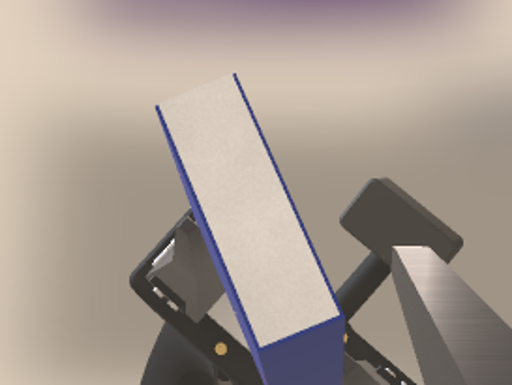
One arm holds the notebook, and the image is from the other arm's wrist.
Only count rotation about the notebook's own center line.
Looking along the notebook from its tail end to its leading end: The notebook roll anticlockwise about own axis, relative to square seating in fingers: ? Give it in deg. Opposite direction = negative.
26

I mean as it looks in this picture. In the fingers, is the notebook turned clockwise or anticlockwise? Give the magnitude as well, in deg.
26° clockwise
